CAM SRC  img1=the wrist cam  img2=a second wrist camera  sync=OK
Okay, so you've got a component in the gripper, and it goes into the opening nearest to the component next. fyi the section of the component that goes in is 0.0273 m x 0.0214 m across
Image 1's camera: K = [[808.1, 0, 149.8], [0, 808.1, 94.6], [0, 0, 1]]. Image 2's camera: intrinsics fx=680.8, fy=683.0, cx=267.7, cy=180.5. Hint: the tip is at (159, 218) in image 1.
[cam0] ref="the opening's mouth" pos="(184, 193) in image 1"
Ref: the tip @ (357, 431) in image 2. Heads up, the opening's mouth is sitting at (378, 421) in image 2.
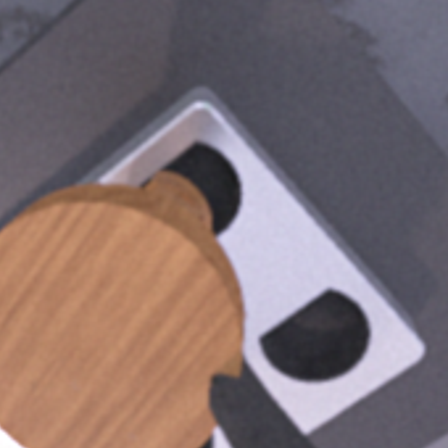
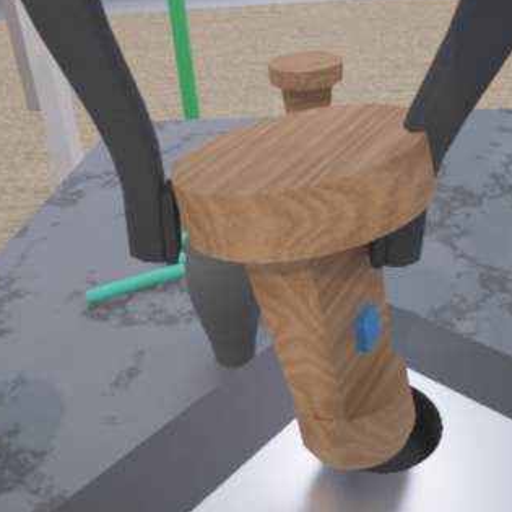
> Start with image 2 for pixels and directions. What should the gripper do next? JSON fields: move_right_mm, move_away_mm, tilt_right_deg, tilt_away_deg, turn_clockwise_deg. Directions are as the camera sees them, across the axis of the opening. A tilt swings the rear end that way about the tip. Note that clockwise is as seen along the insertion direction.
{"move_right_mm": 4.9, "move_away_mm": 6.6, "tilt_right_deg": 8, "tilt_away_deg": -6, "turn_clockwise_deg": 15}
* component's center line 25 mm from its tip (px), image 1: (142, 252)
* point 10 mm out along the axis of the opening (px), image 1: (183, 210)
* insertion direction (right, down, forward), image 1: [0.06, -0.29, 0.96]
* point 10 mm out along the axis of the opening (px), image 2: (377, 388)
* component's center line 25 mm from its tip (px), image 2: (337, 337)
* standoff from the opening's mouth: 3.5 mm
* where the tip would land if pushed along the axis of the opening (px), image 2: (357, 442)
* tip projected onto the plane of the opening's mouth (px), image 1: (160, 212)

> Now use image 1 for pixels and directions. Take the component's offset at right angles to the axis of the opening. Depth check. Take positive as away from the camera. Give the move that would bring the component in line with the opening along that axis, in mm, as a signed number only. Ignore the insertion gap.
-5.8

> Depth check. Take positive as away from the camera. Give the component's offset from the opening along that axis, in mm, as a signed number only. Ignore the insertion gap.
+5.8

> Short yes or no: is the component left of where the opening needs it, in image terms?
Yes

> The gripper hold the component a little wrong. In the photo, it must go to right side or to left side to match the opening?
Right side
